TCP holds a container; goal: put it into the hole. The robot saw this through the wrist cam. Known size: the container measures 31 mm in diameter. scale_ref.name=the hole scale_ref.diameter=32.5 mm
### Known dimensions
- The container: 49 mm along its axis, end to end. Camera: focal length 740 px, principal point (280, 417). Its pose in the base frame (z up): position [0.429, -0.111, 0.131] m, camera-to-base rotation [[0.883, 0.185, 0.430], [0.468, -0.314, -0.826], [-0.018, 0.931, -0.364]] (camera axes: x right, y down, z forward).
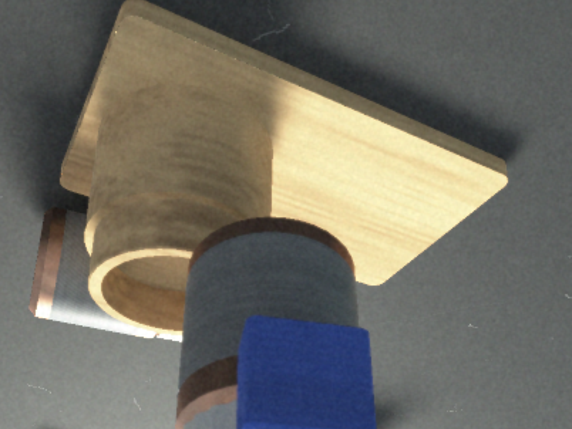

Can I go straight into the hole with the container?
No. Tilt the container's back end 9 degrees away from the camera, pivoting on its leading end. Move the container 19.2 mm left and 27.5 mm away from the camera. Then push it straight in.
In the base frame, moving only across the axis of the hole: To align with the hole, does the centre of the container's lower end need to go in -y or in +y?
-y
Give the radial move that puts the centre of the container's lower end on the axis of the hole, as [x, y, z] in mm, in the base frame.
[-7.6, -32.7, 0.0]
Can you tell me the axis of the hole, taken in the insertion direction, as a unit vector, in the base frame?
[0.00, 0.00, -1.00]
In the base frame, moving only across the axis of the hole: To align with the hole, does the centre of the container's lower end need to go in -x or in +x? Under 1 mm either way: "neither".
-x
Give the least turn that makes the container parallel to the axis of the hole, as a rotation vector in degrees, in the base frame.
[8, 3, 0]
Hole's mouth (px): (175, 296)
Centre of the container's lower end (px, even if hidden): (271, 269)
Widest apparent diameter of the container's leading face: 144 px
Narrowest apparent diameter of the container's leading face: 96 px
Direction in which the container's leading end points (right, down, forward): [0.00, -0.87, 0.50]
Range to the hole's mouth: 16.9 cm
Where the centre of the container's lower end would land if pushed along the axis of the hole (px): (272, 230)
